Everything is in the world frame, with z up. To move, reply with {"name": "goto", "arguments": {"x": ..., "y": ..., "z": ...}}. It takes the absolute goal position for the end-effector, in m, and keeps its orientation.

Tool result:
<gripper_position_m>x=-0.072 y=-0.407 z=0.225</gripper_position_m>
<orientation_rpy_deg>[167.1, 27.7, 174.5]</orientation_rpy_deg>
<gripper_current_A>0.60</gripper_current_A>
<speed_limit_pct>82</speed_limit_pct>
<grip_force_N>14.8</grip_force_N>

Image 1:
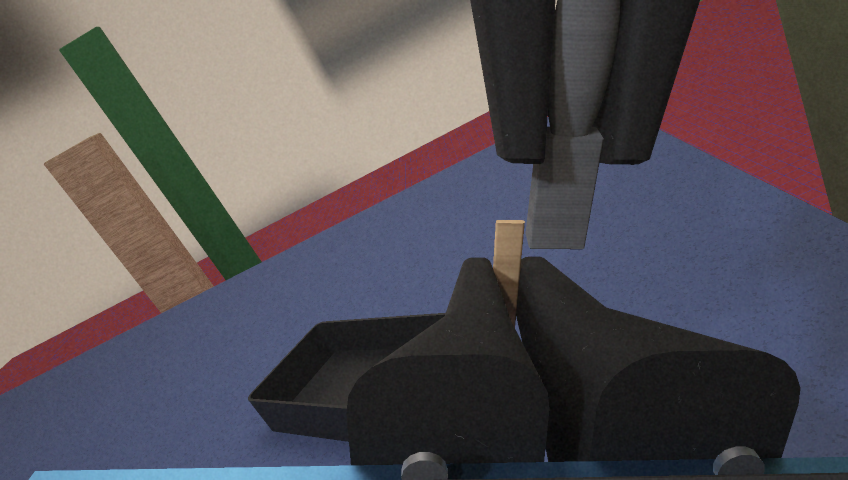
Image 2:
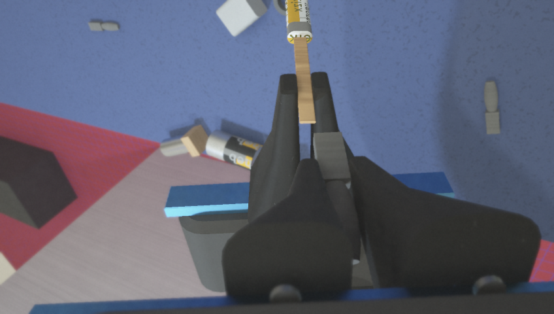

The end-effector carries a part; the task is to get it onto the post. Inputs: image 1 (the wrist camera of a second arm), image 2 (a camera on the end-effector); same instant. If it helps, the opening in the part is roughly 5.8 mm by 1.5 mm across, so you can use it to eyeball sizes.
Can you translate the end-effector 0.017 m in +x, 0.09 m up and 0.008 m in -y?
{"name": "goto", "arguments": {"x": -0.055, "y": -0.415, "z": 0.315}}
